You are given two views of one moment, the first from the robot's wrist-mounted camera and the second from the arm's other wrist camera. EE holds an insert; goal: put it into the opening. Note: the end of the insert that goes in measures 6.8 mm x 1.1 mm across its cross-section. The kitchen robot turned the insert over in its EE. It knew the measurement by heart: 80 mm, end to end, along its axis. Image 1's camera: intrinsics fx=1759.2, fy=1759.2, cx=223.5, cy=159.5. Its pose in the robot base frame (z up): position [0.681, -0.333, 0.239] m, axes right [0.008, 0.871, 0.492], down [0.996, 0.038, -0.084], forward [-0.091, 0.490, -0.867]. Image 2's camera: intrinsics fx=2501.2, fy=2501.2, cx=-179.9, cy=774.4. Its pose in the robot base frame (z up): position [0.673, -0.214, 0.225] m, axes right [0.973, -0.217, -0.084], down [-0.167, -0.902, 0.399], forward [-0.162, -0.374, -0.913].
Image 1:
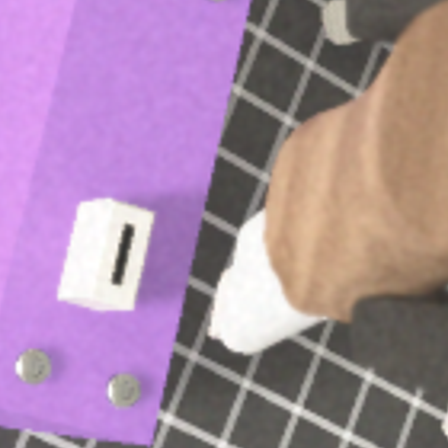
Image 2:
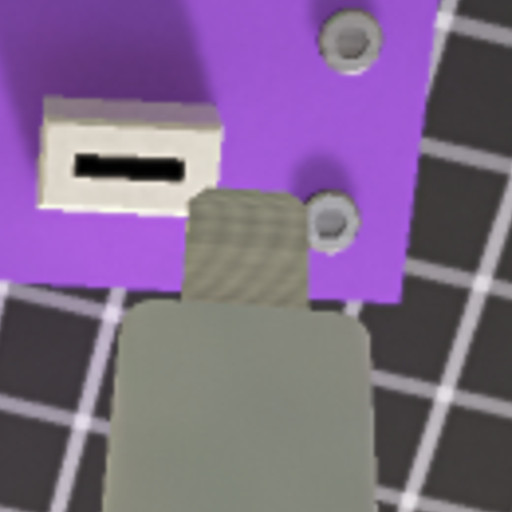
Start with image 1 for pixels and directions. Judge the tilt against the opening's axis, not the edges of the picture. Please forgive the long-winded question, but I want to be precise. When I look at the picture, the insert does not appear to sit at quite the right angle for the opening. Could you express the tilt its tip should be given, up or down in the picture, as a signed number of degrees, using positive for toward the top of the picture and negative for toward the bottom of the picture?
+8.1°
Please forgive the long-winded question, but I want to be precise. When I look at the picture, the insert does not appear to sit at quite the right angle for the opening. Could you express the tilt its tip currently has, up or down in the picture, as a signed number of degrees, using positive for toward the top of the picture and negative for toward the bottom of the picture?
-8.1°
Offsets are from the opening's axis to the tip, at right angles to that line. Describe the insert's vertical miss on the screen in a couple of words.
Too far down
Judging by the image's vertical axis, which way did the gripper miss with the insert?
Down
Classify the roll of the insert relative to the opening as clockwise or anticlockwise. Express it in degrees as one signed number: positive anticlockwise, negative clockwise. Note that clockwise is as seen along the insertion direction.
0.0
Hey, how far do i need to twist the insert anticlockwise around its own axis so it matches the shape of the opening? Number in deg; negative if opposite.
0.0
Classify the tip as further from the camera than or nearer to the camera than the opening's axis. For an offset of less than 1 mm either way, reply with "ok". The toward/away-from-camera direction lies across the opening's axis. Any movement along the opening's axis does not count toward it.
ok
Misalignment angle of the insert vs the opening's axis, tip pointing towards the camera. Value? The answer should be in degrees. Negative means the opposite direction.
-16.4
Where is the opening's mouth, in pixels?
(123, 254)
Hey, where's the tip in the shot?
(217, 308)
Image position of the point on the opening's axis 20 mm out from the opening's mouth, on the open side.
(208, 247)
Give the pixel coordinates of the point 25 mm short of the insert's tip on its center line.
(276, 271)
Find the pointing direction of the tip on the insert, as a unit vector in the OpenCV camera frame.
[-0.22, 0.22, 0.95]
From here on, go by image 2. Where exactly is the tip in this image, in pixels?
(247, 195)
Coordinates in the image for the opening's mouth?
(129, 168)
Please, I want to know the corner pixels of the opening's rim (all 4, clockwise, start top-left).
(74, 153), (185, 159), (183, 183), (72, 177)
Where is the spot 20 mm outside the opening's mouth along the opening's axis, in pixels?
(139, 229)
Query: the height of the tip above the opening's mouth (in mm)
20.5 mm
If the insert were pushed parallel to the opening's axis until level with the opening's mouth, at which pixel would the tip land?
(225, 135)
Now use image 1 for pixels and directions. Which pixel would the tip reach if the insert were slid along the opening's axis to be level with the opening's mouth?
(129, 310)
